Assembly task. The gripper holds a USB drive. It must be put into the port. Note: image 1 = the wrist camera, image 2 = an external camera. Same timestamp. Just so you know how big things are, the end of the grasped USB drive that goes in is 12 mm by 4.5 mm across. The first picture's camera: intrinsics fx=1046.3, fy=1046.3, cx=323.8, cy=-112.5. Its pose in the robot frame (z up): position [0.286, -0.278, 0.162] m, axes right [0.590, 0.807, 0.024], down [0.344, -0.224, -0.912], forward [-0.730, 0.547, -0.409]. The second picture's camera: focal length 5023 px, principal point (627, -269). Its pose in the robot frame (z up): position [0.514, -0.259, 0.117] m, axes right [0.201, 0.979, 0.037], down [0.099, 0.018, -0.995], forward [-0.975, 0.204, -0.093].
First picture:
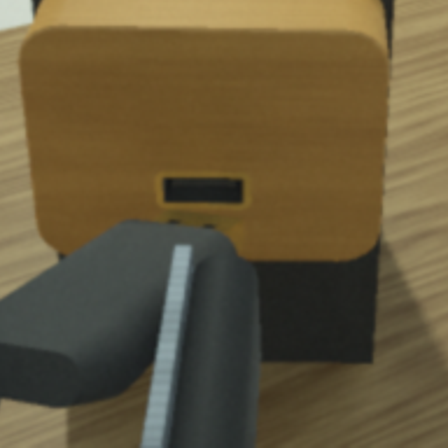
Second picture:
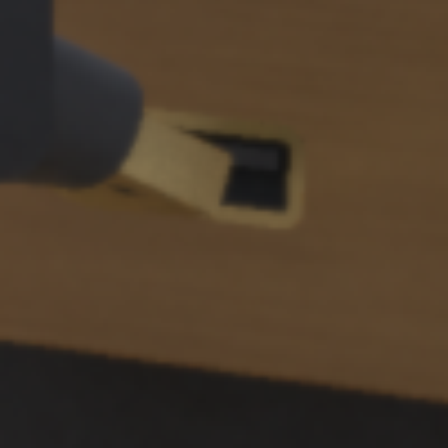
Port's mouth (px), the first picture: (203, 190)
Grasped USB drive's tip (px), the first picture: (205, 228)
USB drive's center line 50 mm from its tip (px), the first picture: (26, 371)
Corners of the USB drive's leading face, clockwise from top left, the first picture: (167, 208), (245, 218), (243, 249), (166, 238)
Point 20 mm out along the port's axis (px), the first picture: (189, 289)
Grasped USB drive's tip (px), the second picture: (161, 182)
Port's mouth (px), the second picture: (209, 167)
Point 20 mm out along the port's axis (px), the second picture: (61, 213)
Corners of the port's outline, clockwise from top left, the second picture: (131, 122), (291, 141), (289, 213), (129, 193)
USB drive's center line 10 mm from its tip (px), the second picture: (62, 135)
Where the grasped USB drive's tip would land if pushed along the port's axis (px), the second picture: (224, 163)
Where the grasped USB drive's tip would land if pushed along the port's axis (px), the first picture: (210, 188)
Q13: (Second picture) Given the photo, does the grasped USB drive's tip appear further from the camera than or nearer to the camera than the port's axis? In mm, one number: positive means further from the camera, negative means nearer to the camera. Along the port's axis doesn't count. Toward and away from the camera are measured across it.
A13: -1.2
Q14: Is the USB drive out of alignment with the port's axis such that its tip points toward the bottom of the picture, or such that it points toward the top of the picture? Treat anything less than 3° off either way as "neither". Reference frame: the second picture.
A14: Down
